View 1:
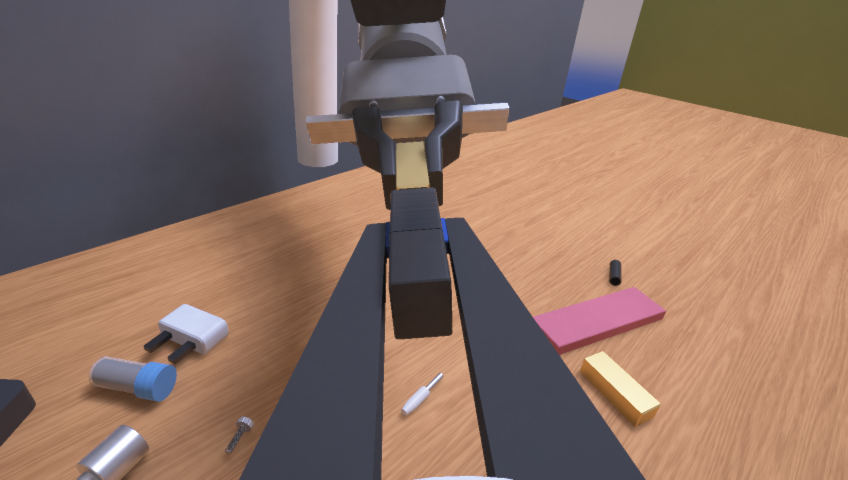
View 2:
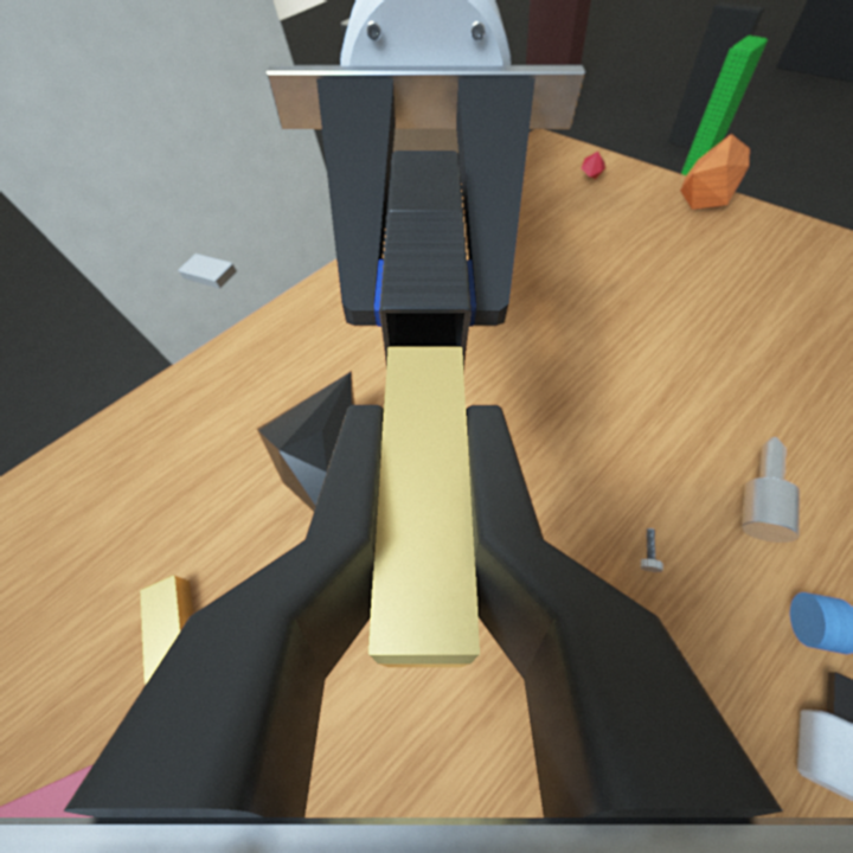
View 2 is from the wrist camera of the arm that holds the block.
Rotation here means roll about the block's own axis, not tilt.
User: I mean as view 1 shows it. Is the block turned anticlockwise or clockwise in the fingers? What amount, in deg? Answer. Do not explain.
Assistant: 0.0 degrees
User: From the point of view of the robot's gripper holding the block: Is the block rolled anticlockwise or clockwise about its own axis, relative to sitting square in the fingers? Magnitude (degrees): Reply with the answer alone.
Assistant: 0.0 degrees
